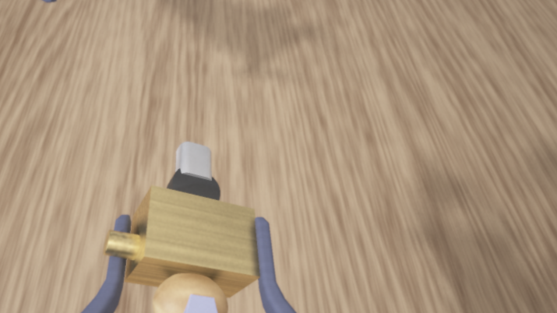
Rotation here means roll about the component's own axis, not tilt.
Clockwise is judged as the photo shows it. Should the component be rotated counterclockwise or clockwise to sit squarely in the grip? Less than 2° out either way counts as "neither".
Counterclockwise
